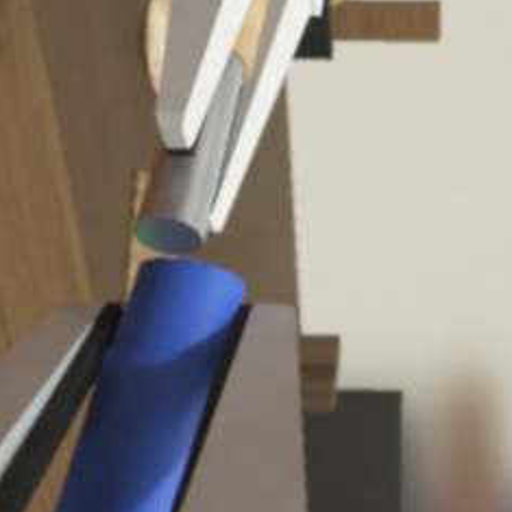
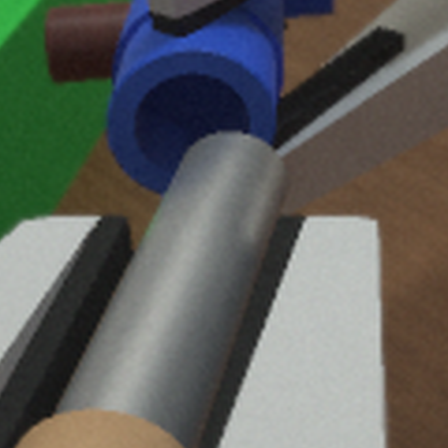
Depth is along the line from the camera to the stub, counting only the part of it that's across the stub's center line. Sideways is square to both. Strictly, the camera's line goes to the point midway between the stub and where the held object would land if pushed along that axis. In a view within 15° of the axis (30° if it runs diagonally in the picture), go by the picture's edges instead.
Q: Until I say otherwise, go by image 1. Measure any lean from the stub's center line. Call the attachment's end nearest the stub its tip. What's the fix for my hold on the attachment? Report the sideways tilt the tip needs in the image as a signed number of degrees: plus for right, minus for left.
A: -2°
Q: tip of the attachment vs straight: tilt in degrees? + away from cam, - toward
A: -13°
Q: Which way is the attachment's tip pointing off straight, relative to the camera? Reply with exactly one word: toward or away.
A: toward
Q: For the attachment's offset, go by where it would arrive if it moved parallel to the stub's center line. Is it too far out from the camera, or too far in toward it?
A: Too far out from the camera, 3 mm.
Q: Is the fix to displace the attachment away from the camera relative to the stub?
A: No
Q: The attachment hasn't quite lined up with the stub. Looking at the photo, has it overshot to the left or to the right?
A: It has overshot to the right.
